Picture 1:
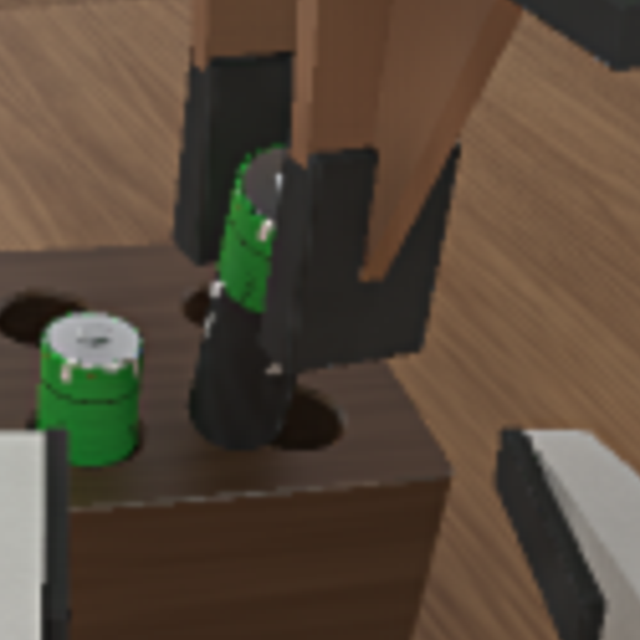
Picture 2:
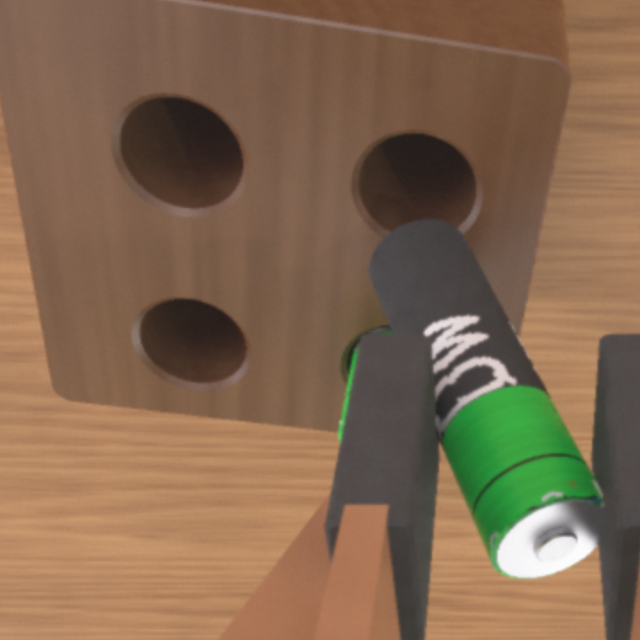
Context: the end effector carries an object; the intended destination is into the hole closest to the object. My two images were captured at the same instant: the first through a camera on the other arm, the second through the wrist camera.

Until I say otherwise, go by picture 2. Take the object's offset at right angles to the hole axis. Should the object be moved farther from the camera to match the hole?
No

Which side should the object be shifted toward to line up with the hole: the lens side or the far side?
the lens side

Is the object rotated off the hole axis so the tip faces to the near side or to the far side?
Near side

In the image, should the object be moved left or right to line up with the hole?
Left

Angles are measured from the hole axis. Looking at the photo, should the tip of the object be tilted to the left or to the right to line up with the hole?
To the right.

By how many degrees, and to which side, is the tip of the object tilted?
21° to the left

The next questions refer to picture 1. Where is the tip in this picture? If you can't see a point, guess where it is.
(235, 411)

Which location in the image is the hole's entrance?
(290, 416)

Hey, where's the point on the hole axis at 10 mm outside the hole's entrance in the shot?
(299, 360)

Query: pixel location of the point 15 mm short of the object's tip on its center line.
(251, 352)

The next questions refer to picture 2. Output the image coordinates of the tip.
(418, 261)

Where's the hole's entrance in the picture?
(417, 191)

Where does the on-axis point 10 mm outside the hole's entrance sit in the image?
(411, 230)

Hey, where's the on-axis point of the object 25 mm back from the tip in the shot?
(477, 383)

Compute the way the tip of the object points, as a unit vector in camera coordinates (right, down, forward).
[-0.35, -0.71, 0.62]

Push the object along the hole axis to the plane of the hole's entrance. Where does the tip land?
(419, 251)

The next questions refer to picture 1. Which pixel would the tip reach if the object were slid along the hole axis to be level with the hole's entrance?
(233, 425)

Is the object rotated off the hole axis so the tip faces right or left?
Left

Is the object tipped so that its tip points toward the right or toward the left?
Its tip points toward the left.
